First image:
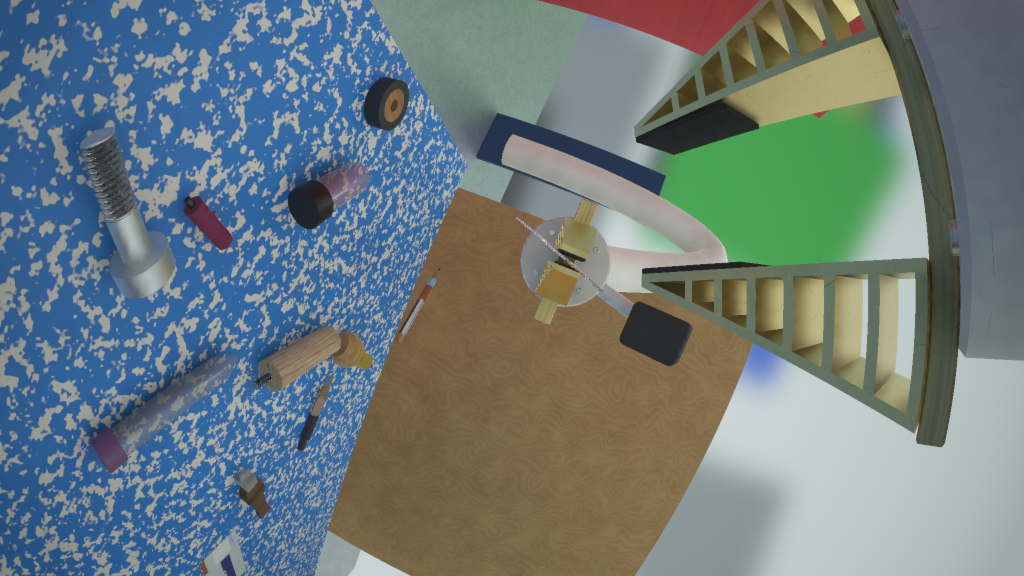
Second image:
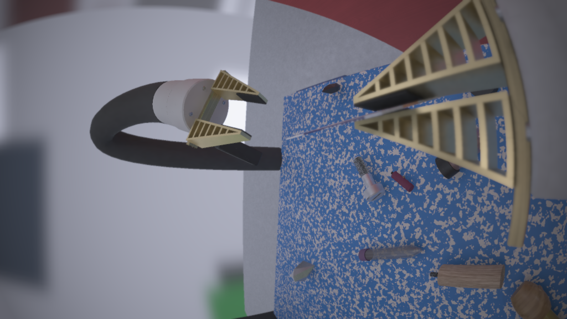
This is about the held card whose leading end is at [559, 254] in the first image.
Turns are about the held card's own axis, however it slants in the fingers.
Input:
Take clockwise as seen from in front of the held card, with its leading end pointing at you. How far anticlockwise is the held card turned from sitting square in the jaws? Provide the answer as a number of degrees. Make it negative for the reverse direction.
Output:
-19
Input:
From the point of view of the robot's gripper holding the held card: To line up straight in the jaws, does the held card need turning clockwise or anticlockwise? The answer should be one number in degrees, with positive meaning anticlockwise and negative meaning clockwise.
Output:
-19
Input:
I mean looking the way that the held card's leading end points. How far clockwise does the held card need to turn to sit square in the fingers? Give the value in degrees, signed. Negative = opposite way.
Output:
19
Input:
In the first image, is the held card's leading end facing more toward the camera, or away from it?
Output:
Toward
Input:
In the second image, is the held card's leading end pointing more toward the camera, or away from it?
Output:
Away
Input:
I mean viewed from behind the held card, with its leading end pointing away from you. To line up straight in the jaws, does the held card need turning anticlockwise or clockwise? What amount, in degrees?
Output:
Clockwise, 19°
